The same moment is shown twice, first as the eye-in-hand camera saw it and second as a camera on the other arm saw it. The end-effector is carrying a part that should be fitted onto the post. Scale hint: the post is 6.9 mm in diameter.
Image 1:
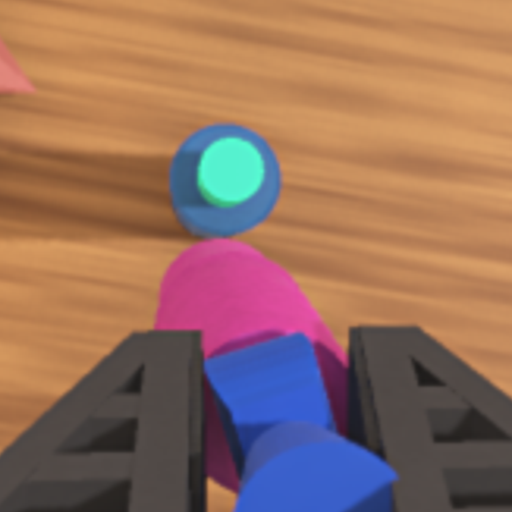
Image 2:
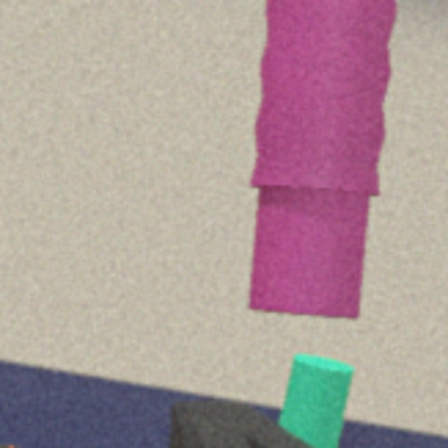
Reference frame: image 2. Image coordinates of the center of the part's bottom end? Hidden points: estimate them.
(302, 314)
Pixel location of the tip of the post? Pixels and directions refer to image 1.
(231, 169)
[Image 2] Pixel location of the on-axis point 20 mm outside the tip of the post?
(362, 186)
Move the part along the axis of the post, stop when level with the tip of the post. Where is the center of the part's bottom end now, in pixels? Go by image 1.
(219, 298)
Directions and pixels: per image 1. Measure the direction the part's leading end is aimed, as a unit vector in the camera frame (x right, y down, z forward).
[-0.18, -0.19, 0.96]
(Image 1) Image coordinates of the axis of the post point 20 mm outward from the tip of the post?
(238, 160)
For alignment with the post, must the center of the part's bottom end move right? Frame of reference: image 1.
yes
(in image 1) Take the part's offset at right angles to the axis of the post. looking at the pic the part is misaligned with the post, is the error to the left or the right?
to the left
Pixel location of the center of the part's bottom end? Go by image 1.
(219, 298)
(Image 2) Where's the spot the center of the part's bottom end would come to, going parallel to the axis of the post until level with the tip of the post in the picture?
(298, 335)
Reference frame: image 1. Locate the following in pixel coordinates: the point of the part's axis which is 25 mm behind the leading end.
(243, 352)
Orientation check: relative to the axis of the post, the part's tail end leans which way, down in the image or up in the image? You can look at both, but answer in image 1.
down
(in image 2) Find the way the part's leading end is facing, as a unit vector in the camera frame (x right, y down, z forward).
[-0.08, 0.99, 0.06]
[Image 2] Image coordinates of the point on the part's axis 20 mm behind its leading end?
(318, 146)
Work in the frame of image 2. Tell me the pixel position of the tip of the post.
(323, 362)
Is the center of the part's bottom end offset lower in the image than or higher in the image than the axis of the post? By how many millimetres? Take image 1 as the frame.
14.1 mm lower
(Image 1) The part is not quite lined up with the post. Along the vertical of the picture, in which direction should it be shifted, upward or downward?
Upward
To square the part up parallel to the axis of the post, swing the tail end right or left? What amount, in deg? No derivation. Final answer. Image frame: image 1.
4° left
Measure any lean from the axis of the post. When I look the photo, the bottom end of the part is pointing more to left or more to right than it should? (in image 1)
left
